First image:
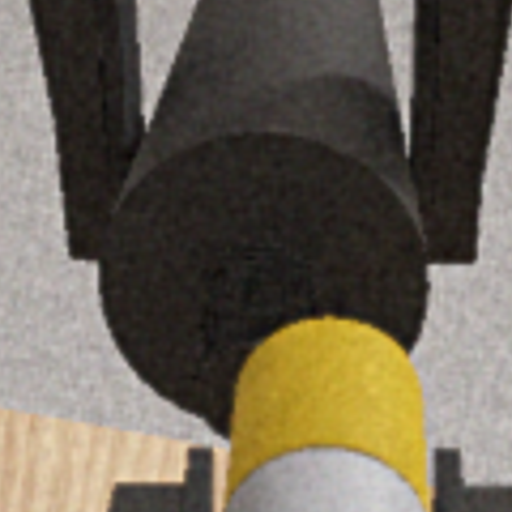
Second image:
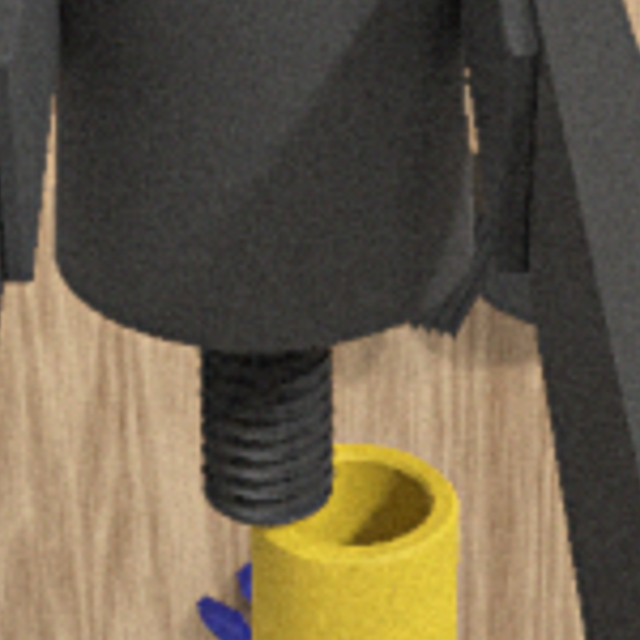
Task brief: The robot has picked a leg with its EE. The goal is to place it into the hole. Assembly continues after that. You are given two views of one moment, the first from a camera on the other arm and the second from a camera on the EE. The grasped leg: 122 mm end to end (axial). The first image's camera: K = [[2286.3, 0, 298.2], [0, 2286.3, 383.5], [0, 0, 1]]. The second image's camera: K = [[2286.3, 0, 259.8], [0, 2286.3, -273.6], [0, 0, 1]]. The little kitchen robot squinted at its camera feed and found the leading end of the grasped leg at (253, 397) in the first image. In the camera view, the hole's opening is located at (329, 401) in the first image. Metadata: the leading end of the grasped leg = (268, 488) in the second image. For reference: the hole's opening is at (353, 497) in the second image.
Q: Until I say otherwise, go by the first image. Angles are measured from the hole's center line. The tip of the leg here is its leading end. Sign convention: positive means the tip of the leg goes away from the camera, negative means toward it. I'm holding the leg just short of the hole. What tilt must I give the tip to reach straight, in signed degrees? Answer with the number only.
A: -2.0
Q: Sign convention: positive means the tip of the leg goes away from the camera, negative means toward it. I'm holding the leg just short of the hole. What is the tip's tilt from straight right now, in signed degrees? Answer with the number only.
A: 2.0
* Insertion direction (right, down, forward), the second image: [0.02, 0.97, 0.25]
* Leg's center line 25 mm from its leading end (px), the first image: (265, 266)
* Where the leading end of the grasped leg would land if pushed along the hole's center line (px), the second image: (268, 498)
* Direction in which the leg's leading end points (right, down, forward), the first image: [-0.03, 0.48, -0.88]
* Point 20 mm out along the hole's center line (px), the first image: (332, 300)
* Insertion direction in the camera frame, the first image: [-0.03, 0.45, -0.89]
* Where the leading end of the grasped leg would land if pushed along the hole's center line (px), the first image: (252, 402)
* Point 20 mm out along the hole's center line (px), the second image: (351, 250)
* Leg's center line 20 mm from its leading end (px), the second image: (264, 245)
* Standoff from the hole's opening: 1 mm
